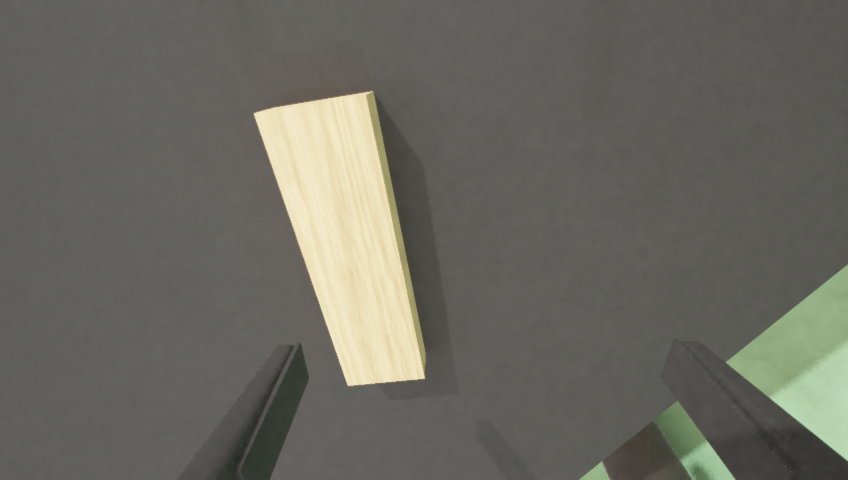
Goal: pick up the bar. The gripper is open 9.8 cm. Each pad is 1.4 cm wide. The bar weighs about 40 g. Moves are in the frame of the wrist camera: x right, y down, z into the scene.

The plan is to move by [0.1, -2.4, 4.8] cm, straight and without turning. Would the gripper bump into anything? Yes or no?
Yes
